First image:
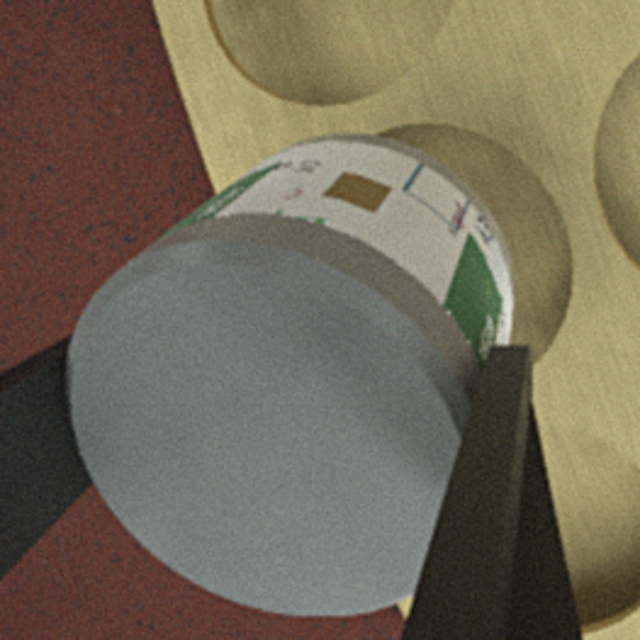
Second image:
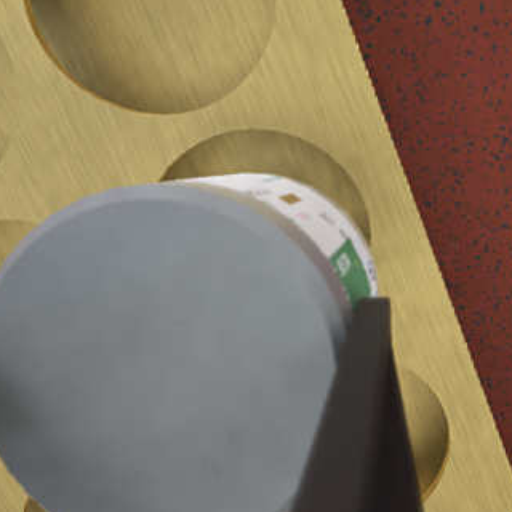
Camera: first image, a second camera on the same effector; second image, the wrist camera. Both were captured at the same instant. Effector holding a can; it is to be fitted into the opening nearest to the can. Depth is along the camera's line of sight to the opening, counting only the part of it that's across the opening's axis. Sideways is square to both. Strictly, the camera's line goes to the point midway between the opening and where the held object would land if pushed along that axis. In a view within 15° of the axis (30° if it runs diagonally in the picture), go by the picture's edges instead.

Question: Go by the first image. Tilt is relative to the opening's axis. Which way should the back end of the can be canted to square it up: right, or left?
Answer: It should be canted left.
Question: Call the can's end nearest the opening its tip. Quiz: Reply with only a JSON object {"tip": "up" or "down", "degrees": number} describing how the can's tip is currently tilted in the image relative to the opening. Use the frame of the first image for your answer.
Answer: {"tip": "up", "degrees": 8}
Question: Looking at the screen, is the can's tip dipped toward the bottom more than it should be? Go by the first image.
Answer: No
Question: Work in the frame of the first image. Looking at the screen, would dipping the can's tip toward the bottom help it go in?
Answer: Yes
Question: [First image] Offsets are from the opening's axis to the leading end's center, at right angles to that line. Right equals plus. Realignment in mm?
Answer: 4 mm
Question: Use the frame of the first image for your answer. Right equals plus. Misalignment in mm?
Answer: -4 mm
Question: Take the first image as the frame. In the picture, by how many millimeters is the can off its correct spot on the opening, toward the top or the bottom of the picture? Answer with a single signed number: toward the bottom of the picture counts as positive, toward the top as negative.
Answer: -5 mm
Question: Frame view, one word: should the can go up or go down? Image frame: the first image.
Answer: down
